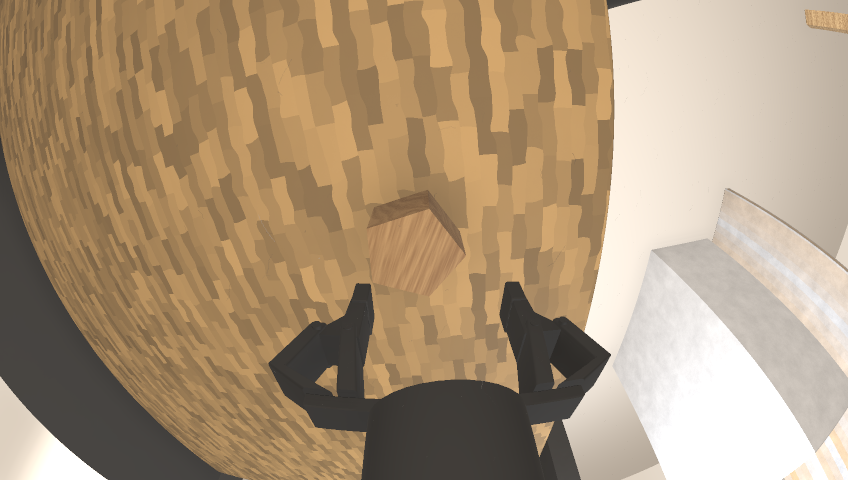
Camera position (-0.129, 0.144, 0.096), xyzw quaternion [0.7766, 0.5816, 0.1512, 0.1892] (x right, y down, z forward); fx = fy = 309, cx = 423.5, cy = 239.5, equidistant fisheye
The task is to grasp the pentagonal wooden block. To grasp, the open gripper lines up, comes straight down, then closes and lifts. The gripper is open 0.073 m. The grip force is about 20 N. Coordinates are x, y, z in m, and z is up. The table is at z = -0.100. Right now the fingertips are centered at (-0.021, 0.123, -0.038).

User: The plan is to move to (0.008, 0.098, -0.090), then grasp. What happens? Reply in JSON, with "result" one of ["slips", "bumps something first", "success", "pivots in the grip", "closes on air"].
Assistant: {"result": "closes on air"}

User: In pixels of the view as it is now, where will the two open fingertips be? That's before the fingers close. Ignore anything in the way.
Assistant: (364, 292) and (460, 292)

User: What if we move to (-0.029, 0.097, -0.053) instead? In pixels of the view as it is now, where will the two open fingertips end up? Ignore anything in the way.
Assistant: (332, 284) and (452, 284)

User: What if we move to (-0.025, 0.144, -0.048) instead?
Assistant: (407, 276) and (531, 274)
